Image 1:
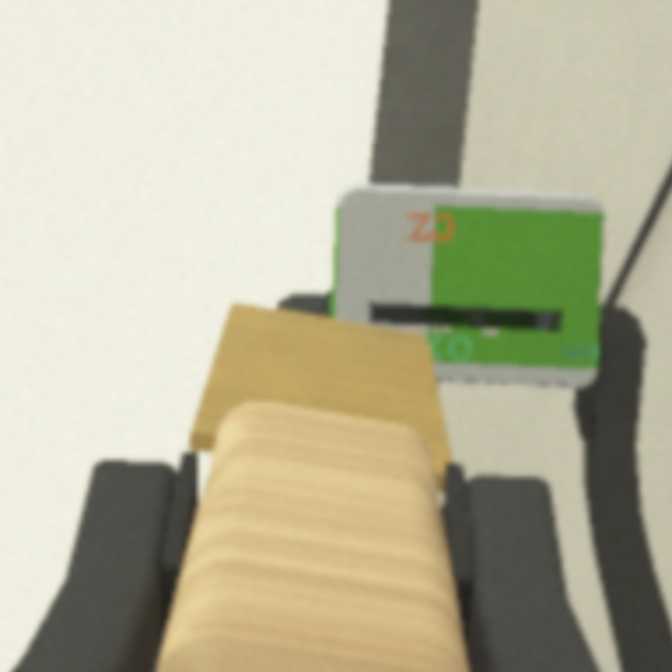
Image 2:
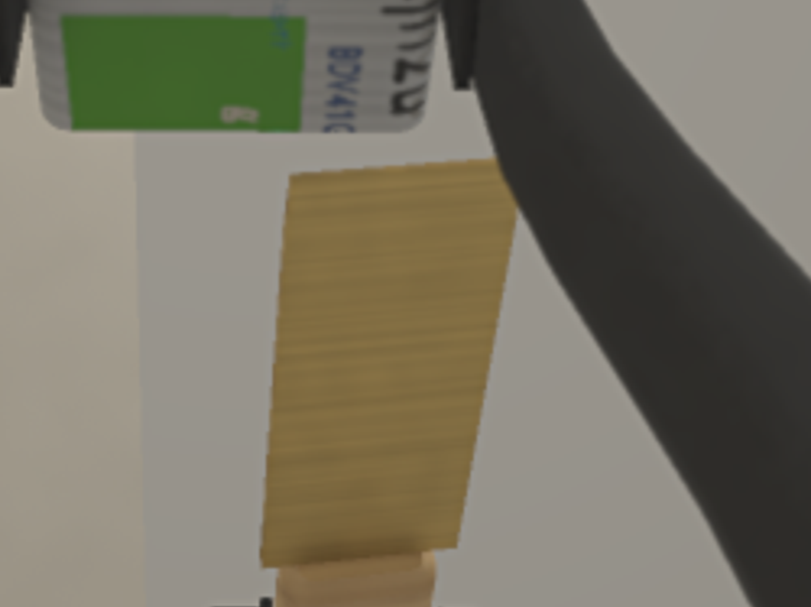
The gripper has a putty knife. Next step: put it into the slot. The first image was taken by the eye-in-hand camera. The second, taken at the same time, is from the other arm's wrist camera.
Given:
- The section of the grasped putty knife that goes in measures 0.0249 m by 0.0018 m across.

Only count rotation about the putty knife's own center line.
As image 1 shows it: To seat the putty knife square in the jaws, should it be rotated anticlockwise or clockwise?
anticlockwise
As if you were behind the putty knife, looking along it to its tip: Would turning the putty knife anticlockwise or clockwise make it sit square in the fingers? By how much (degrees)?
8° anticlockwise
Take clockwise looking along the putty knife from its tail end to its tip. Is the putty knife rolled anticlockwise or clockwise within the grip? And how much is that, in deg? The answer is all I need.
8° clockwise
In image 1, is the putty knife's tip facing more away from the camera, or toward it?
away
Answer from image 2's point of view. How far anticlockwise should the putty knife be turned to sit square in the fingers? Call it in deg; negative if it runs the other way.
-8
